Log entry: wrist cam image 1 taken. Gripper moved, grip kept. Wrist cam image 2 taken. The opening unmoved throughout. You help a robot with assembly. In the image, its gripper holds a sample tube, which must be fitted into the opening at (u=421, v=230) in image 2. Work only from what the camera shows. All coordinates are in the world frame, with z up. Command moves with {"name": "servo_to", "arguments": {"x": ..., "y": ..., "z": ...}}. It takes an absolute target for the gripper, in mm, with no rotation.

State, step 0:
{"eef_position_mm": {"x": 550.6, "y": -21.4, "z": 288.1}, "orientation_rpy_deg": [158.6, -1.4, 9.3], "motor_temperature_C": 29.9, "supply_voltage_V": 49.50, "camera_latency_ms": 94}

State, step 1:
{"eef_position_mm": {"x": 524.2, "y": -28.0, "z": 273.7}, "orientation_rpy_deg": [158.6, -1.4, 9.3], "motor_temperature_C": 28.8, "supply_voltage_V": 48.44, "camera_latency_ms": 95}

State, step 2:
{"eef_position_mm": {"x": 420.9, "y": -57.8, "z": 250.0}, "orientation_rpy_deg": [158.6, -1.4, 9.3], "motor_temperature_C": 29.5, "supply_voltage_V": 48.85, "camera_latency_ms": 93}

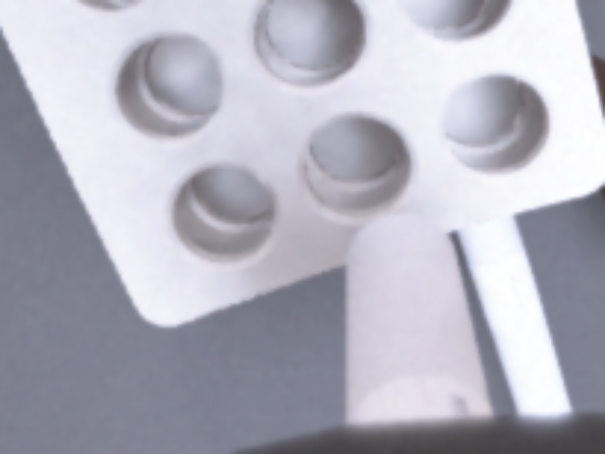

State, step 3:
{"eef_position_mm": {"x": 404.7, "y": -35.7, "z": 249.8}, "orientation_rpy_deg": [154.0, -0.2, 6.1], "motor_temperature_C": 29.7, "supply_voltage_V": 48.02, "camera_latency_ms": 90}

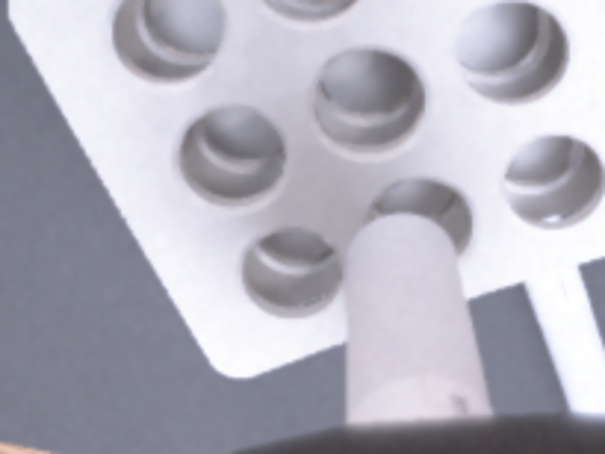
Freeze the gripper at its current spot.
{"name": "servo_to", "arguments": {"x": 404.7, "y": -35.7, "z": 249.8}}
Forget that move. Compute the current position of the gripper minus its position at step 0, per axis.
{"x": -145.9, "y": -14.3, "z": -38.3}
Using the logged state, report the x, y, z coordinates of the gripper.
{"x": 404.7, "y": -35.7, "z": 249.8}
